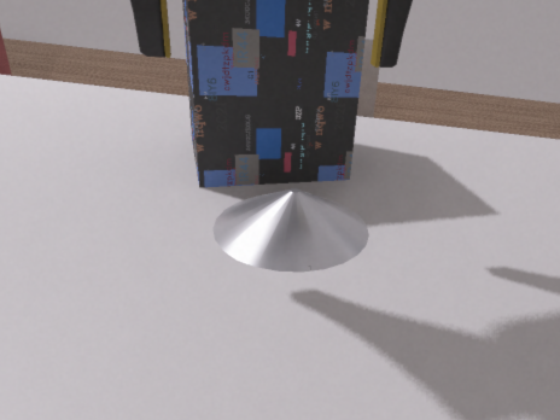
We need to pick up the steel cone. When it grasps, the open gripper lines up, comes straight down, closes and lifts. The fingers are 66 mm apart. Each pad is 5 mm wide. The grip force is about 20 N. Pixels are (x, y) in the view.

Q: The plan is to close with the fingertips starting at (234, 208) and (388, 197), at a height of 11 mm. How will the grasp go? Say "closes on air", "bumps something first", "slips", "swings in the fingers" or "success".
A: slips
